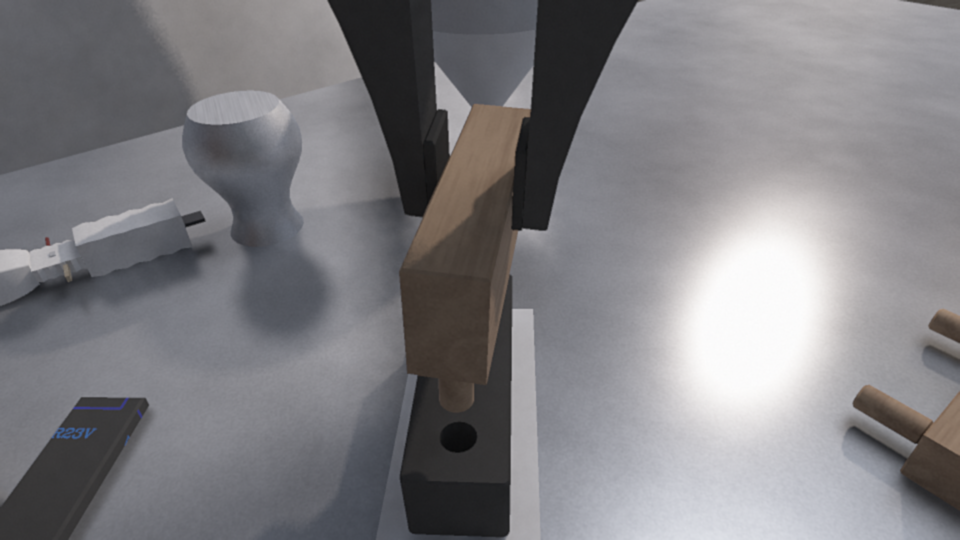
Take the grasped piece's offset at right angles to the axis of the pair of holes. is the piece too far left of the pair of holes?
no

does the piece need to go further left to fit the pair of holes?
yes

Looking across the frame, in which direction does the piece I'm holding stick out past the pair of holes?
To the right.

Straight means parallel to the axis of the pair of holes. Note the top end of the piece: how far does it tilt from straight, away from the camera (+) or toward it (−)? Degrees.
-2°

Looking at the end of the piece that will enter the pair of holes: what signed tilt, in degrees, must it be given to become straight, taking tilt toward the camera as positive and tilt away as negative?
2°

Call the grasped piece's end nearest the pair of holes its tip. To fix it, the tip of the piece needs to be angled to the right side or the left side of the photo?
It needs to be angled to the right side.

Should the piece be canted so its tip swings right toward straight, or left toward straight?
Right

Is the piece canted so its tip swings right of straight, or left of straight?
Left

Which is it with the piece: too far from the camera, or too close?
Too far from the camera, 1 mm.

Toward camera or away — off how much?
1 mm away from the camera.

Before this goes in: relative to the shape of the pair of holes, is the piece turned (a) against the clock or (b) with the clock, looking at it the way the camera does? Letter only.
b

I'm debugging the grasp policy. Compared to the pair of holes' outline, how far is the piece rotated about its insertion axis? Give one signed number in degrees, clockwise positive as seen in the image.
7°

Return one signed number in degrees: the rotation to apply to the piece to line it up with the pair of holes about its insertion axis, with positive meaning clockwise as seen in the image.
-7
